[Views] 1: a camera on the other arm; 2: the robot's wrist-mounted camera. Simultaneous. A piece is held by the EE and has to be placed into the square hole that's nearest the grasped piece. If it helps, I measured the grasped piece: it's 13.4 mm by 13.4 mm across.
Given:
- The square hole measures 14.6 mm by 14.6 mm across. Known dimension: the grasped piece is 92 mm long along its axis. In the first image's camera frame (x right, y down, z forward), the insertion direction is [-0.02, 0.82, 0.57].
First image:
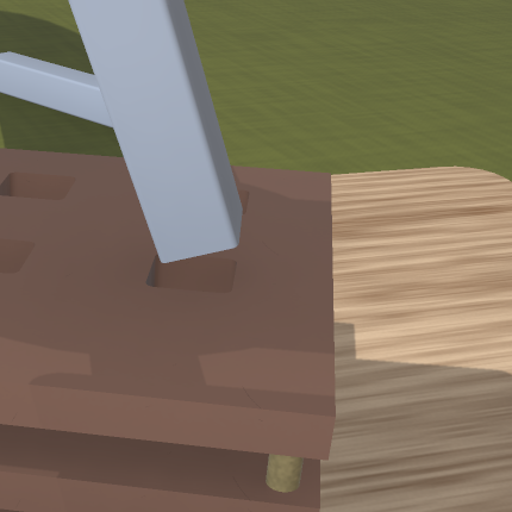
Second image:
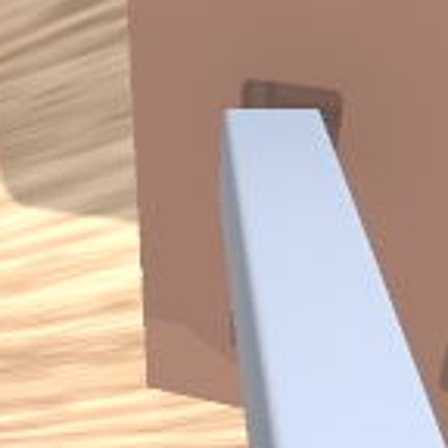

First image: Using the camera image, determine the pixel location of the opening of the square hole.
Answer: (192, 272)

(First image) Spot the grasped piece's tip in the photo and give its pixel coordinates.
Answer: (202, 234)

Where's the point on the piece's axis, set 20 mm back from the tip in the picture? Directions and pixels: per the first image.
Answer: (167, 124)

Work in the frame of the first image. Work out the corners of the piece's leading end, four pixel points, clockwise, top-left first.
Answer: (168, 223), (243, 205), (238, 247), (159, 264)

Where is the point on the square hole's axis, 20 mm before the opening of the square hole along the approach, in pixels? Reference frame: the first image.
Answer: (200, 156)

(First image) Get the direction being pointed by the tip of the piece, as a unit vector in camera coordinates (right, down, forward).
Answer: [0.32, 0.72, 0.61]

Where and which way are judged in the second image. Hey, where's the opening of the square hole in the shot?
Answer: (288, 132)

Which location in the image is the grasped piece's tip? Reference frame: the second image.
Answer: (268, 156)

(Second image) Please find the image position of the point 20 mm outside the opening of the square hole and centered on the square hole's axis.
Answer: (252, 208)

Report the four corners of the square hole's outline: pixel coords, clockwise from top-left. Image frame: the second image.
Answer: (241, 77), (344, 91), (332, 184), (238, 168)

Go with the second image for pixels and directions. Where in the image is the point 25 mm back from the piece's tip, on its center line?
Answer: (287, 238)

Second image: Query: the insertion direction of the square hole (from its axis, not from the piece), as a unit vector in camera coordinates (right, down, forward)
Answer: [0.32, -0.70, 0.64]

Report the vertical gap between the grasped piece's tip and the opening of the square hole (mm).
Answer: 6.9 mm

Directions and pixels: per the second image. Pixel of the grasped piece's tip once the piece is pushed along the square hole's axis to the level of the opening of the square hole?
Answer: (280, 131)

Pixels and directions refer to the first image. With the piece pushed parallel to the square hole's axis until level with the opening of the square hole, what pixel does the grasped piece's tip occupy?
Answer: (199, 272)

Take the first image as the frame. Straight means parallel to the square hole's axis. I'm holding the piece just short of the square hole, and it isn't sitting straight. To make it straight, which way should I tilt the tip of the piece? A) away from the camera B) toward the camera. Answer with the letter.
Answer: B

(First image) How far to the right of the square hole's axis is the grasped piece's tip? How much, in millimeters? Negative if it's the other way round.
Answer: 1.2

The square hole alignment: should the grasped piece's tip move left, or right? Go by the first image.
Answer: Left

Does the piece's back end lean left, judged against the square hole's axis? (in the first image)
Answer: Yes

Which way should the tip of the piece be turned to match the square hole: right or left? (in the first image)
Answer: Left

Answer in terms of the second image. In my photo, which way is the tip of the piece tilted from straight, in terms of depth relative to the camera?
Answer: Away from the camera

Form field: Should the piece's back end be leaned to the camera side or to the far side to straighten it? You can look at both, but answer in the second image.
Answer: The back end should be leaned 15.1° to the far side.
